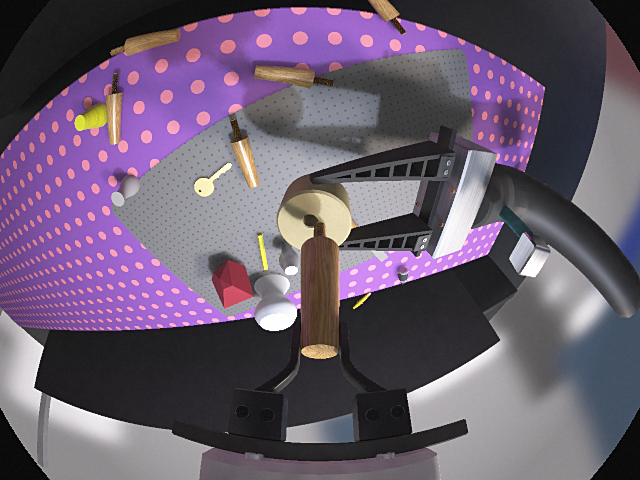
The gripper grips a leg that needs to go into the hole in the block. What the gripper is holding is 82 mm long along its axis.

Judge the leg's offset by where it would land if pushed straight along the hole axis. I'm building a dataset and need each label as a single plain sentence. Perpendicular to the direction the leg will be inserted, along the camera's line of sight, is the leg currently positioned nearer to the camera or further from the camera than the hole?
It is positioned further from the camera.

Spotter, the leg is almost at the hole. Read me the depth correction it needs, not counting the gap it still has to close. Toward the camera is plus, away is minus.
+2 mm

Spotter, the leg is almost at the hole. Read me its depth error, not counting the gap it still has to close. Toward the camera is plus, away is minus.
-2 mm

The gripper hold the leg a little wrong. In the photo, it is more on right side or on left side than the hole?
Right side

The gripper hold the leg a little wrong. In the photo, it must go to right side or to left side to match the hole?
Left side

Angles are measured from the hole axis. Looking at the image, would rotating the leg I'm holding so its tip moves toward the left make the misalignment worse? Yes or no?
Yes

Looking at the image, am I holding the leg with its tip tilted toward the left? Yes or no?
Yes

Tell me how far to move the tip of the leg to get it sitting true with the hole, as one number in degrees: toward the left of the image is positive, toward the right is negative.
-3°
